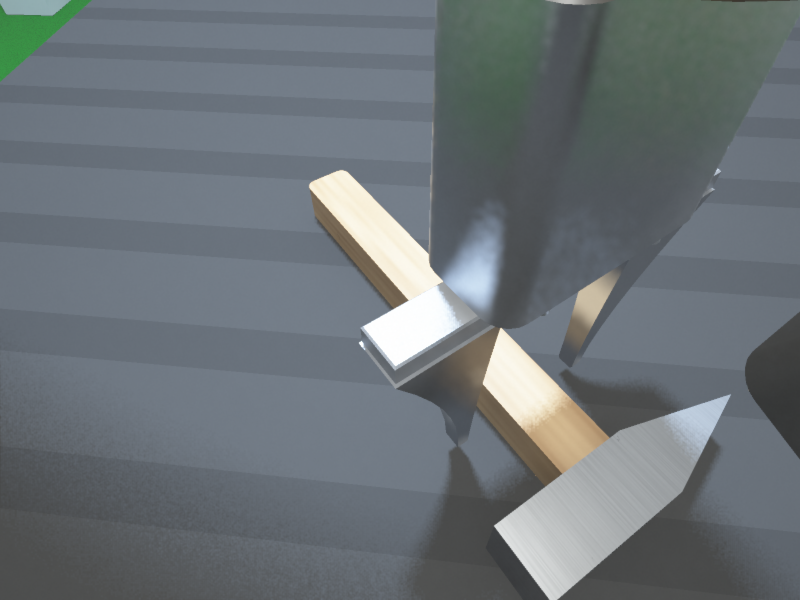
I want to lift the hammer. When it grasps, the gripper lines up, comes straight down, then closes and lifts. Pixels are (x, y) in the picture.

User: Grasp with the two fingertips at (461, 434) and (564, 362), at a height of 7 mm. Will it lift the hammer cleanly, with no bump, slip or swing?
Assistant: Yes
